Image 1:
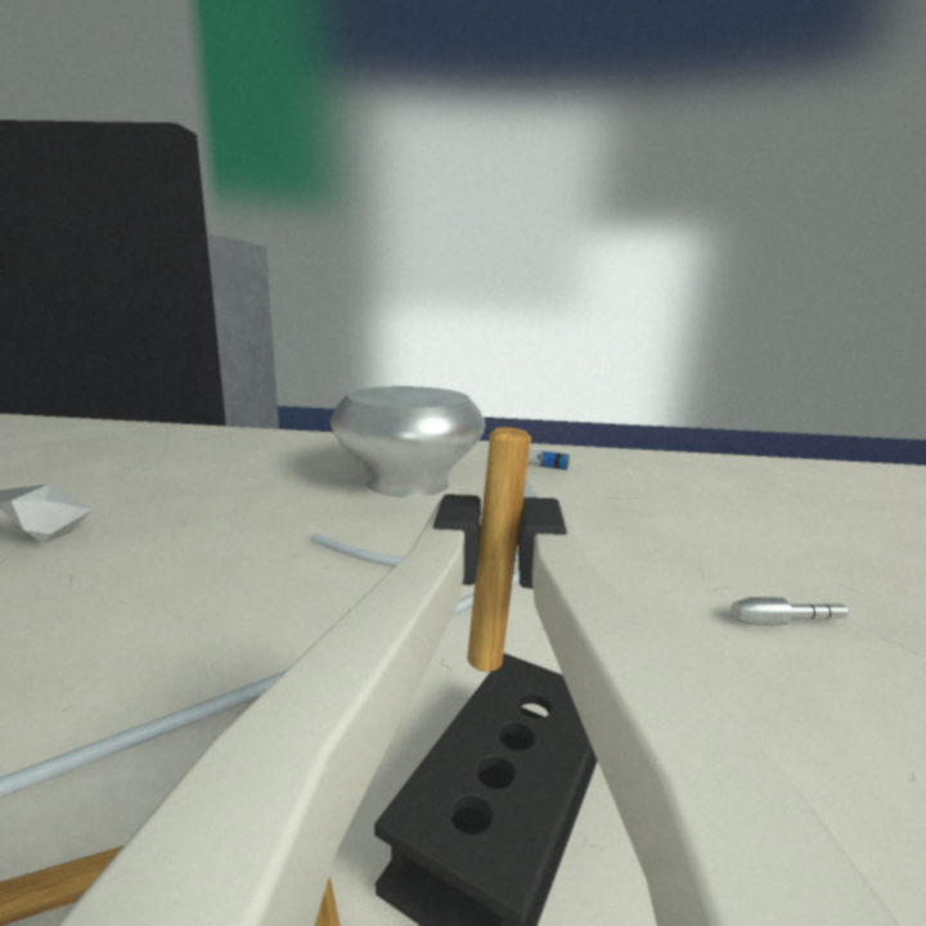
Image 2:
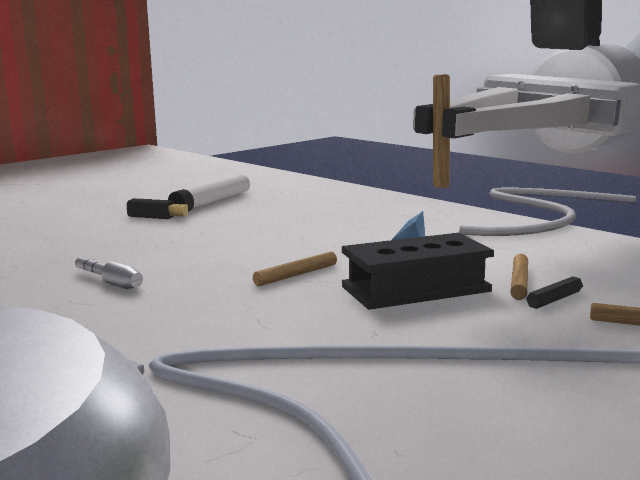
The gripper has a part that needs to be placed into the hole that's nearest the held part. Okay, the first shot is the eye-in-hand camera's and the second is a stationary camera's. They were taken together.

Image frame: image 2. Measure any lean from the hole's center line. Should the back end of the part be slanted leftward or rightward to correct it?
It should be slanted rightward.
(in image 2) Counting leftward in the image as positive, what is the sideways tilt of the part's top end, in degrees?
2°
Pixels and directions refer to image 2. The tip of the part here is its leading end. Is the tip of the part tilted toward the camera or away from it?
toward
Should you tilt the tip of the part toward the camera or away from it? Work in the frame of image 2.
away
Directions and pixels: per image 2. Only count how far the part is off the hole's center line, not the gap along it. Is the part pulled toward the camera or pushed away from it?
pulled
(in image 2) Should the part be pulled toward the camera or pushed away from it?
pushed
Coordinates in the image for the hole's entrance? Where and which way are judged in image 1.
(495, 771)
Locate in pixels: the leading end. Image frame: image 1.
(484, 662)
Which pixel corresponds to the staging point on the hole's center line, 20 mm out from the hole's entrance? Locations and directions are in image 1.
(500, 706)
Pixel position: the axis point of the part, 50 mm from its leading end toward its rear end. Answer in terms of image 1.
(507, 459)
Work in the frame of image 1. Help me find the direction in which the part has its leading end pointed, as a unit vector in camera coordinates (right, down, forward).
[-0.08, 0.95, 0.30]
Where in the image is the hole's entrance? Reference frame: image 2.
(432, 245)
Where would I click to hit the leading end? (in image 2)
(441, 186)
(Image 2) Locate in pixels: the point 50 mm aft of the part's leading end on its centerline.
(441, 86)
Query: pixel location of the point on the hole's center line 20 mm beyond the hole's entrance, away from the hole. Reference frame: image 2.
(433, 208)
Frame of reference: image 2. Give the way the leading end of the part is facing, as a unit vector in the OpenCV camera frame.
[0.04, 0.97, 0.25]
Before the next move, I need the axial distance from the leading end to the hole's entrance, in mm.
32.3 mm
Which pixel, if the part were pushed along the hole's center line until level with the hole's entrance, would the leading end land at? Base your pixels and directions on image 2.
(439, 247)
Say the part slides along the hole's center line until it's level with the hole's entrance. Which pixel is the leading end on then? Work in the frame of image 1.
(477, 769)
